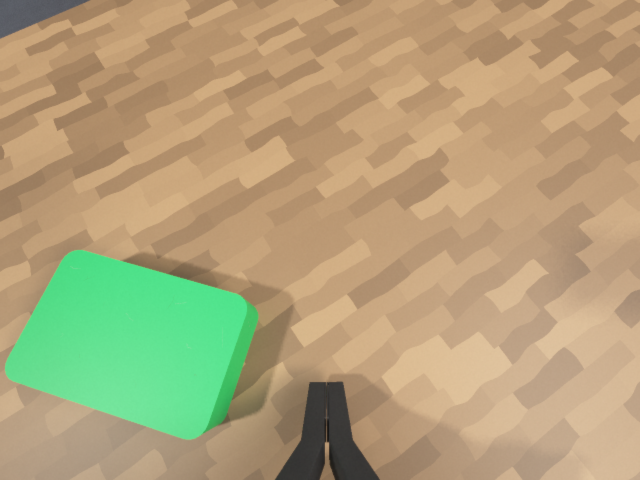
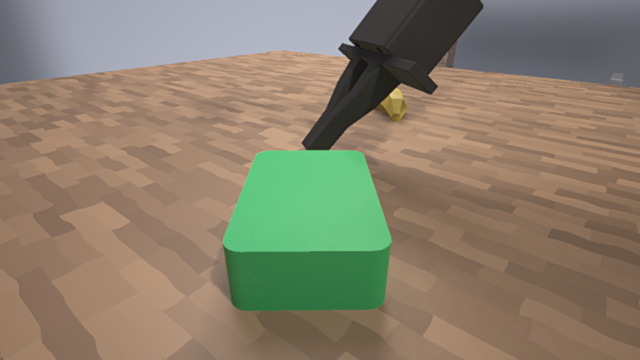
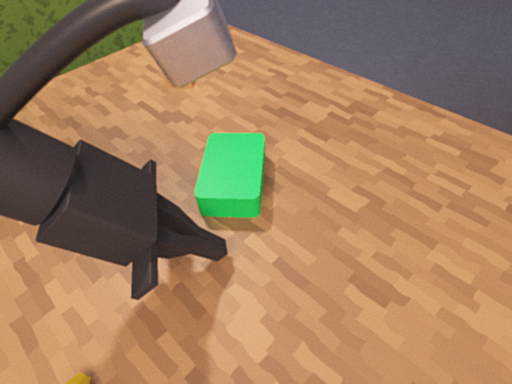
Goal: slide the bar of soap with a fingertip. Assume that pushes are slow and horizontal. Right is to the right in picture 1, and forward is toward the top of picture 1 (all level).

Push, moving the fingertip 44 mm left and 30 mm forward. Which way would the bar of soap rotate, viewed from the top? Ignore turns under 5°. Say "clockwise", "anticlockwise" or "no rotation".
anticlockwise
